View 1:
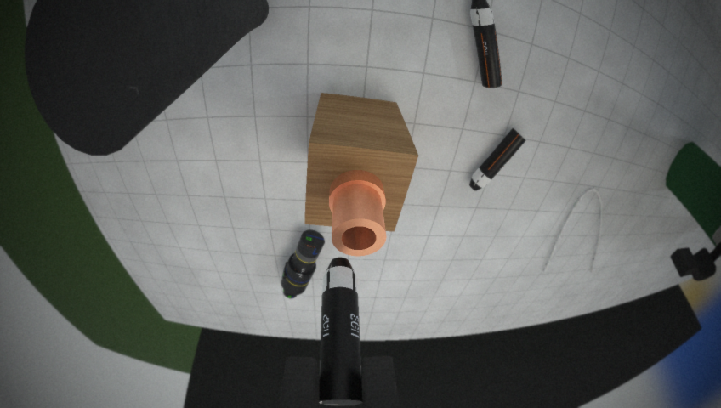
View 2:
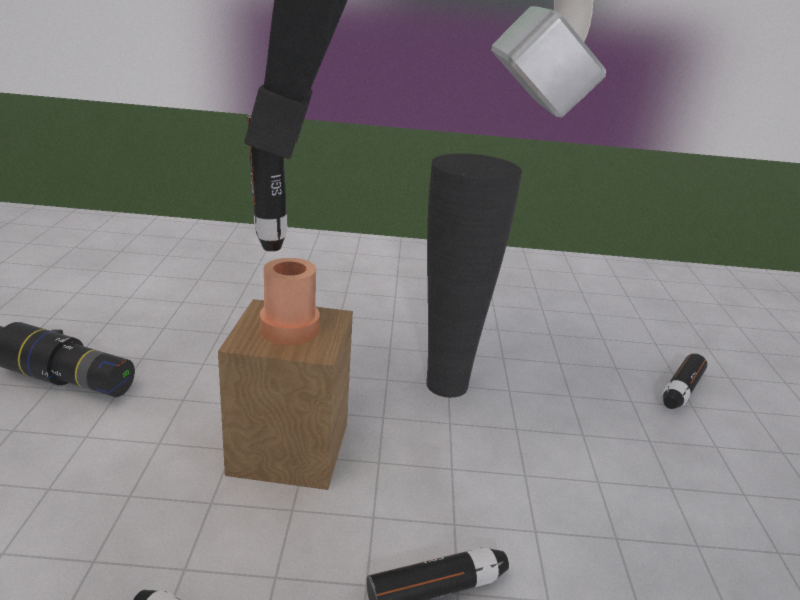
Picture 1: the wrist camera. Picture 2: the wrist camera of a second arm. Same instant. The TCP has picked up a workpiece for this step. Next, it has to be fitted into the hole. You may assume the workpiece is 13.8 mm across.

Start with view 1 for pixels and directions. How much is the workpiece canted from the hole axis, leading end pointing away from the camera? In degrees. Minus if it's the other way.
-2

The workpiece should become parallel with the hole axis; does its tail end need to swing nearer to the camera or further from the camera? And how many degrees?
Nearer, 2°

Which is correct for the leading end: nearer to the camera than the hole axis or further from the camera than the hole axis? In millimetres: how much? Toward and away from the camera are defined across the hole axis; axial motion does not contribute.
Further, 8.6 mm

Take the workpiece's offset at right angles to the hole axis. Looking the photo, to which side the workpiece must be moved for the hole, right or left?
Right
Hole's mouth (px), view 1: (358, 238)
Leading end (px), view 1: (340, 262)
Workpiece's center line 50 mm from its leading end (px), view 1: (340, 383)
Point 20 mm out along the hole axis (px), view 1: (360, 279)
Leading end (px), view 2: (272, 248)
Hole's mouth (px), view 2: (290, 268)
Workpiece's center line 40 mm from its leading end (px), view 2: (266, 157)
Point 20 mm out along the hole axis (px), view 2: (290, 224)
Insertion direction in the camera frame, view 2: [-0.08, 0.88, 0.46]
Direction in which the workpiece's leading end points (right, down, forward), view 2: [-0.04, 0.88, 0.47]
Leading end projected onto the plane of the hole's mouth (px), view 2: (272, 259)
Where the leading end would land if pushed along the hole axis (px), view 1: (340, 252)

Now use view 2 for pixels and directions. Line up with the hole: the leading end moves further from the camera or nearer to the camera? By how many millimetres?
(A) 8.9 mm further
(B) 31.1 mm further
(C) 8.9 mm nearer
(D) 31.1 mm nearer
C
